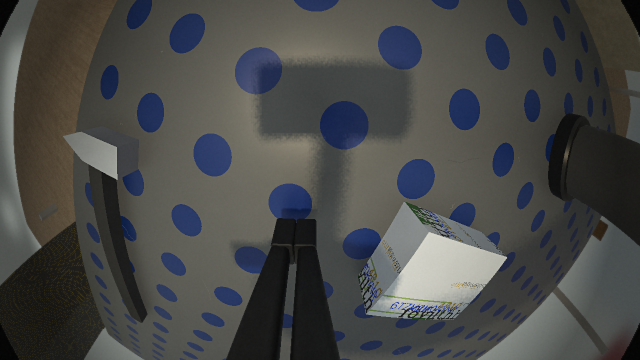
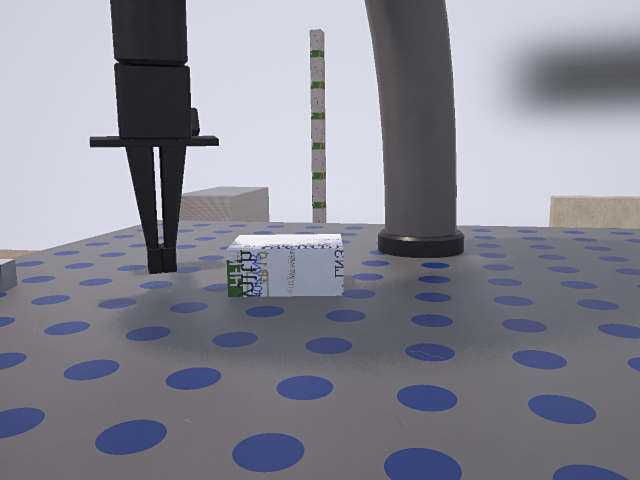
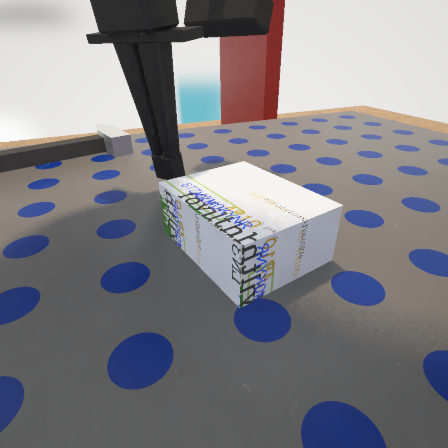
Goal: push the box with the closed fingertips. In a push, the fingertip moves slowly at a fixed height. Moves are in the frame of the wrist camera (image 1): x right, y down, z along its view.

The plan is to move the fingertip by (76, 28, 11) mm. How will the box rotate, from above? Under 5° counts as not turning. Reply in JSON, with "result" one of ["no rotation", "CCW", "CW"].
{"result": "no rotation"}

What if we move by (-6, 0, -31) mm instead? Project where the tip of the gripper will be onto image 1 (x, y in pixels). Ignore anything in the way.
(275, 243)
